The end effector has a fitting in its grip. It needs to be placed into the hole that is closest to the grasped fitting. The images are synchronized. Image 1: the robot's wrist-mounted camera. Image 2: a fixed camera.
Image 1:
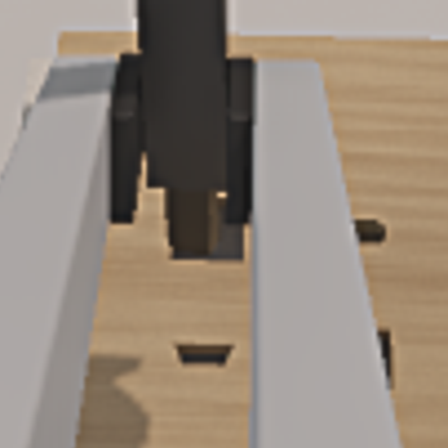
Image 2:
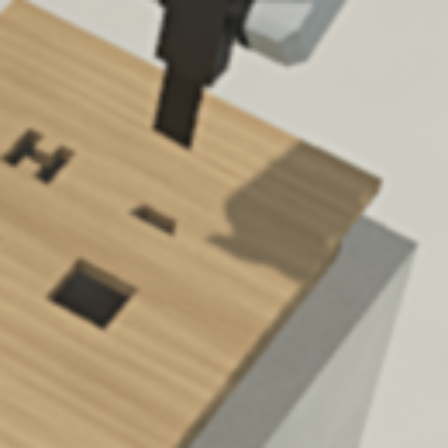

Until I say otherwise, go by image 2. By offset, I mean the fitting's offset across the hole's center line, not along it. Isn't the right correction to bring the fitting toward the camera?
No
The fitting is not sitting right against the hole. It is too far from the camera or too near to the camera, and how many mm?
Too near to the camera, by 2.9 mm.
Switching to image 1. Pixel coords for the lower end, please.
[191, 247]
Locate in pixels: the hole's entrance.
[203, 354]
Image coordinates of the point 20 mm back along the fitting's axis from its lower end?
[187, 129]
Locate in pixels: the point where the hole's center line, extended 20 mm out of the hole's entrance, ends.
[203, 257]
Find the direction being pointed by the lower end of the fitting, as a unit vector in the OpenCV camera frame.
[0.00, 0.72, 0.70]
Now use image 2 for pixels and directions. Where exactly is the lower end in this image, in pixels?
[174, 136]
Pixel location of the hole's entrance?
[155, 217]
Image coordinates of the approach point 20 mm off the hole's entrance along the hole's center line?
[179, 106]
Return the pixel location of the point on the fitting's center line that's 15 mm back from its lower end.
[193, 52]
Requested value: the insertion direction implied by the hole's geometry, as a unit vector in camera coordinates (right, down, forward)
[-0.03, 0.71, 0.70]
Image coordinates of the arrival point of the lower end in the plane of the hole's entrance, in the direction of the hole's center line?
[154, 234]
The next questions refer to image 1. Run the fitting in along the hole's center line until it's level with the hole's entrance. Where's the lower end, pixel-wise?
[192, 332]
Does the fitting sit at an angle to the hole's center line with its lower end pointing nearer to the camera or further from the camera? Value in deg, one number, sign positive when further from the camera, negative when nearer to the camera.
-2
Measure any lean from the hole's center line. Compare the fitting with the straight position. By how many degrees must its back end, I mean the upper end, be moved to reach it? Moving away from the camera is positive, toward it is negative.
-2°
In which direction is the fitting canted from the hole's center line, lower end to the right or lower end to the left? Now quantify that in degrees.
right, 1°
